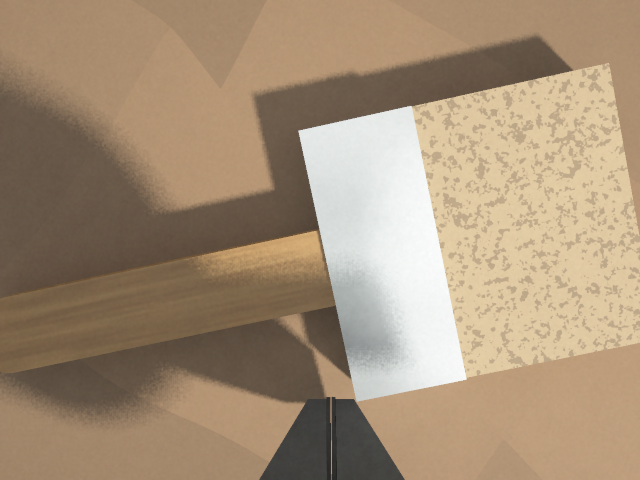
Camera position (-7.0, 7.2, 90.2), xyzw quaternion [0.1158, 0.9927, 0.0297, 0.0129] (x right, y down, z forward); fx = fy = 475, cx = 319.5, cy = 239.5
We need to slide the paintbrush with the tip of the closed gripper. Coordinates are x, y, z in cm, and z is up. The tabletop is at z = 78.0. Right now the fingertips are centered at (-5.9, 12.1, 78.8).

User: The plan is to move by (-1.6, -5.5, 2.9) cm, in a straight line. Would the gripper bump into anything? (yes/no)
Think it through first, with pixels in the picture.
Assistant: Path of the gripper's tip: (331, 414) to (346, 170)
Height above the table: 0.8 cm to 3.6 cm
After 0.1 cm, a finger hits the paintbrush at (356, 399).
Answer: yes
